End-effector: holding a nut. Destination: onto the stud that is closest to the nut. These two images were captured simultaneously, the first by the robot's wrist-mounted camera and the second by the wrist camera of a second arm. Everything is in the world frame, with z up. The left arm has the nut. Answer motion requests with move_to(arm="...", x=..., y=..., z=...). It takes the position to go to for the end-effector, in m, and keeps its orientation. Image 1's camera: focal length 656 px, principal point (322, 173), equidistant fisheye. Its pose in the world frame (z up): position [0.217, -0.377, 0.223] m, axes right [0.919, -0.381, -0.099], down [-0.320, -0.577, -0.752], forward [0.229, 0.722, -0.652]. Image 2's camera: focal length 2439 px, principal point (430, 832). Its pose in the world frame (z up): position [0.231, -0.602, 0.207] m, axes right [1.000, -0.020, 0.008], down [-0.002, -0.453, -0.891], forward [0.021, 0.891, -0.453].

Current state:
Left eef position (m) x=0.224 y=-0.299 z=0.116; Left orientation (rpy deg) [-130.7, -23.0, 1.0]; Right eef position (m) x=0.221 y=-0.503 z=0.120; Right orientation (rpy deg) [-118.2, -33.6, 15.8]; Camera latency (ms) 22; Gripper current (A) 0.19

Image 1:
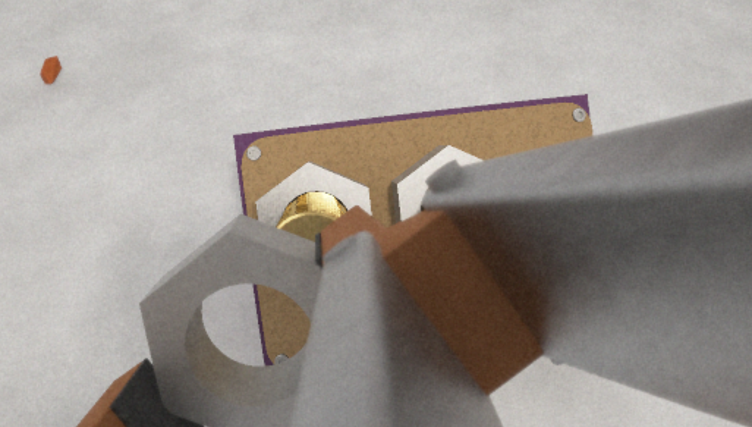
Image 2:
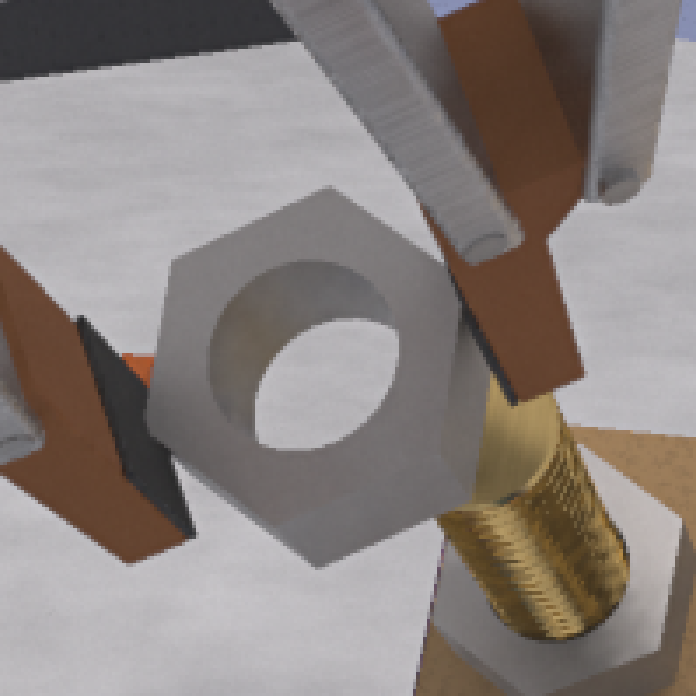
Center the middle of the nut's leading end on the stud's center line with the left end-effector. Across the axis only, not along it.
move_to(arm="left", x=0.237, y=-0.299, z=0.121)
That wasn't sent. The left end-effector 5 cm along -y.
move_to(arm="left", x=0.224, y=-0.349, z=0.116)
